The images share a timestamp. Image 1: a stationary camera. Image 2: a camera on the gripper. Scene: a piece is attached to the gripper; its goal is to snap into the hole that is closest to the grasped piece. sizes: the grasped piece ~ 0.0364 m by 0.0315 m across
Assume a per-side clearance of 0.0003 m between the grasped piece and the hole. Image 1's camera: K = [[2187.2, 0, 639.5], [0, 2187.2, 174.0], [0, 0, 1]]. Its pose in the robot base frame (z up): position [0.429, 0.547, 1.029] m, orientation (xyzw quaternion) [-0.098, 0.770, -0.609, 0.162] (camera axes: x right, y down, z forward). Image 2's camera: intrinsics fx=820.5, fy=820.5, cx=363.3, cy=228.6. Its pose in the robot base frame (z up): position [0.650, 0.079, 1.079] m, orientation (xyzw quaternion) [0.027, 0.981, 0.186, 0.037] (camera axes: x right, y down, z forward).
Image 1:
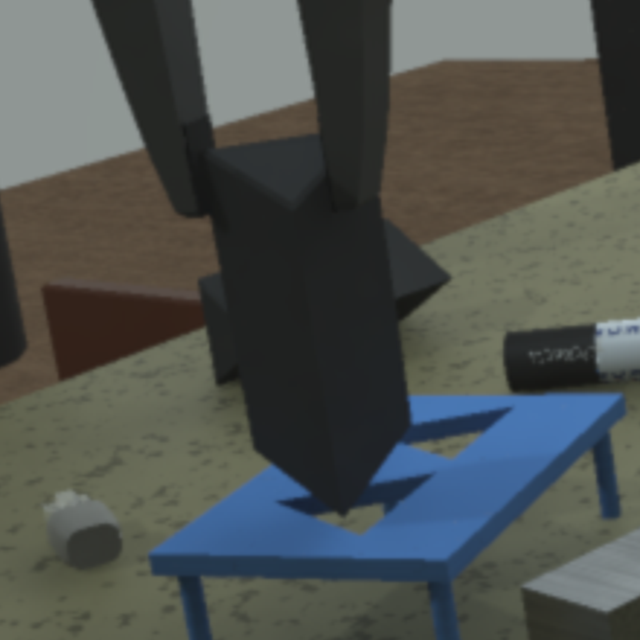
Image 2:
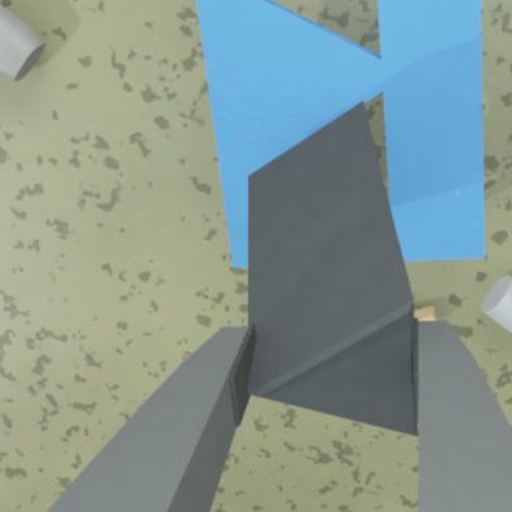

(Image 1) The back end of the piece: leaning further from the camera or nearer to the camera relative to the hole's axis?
Nearer
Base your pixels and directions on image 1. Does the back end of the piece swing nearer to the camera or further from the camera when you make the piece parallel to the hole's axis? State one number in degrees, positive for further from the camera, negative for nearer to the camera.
17
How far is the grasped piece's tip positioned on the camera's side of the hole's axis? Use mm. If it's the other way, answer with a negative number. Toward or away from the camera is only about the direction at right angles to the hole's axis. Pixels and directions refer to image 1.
-3.7
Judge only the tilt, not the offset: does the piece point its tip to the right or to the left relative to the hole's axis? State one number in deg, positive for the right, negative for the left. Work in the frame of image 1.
0
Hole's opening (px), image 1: [357, 502]
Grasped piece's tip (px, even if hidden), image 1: [337, 466]
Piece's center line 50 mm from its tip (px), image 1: [306, 277]
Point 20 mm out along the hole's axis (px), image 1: [343, 418]
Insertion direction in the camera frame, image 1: [0.13, 0.97, 0.21]
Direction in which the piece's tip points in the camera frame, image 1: [0.07, 0.87, 0.48]
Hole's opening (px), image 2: [347, 161]
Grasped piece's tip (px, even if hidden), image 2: [327, 164]
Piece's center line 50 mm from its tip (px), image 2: [346, 285]
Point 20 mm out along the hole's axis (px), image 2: [341, 184]
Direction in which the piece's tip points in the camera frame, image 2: [-0.11, -0.58, 0.81]
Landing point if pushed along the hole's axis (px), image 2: [330, 156]
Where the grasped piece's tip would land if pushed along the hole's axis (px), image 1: [342, 499]
